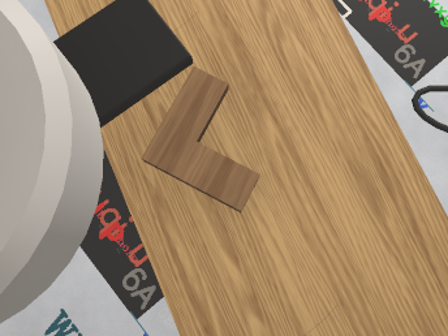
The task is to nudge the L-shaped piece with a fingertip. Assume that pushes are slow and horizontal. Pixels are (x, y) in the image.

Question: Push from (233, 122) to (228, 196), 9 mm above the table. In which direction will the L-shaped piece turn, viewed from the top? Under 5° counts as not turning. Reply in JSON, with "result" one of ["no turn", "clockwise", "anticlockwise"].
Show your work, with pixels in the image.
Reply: In the image, it goes mostly down.
The center of mass is at (199, 144).
The push's line passes right of the center of mass.
Pushing down, right of the center of mass, turns it clockwise.
Answer: {"result": "clockwise"}
